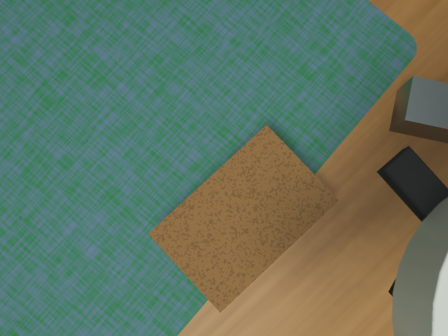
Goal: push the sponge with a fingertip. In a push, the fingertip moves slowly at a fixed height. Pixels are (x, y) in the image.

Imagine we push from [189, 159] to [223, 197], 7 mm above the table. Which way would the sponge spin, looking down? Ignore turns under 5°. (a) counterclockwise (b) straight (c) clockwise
b
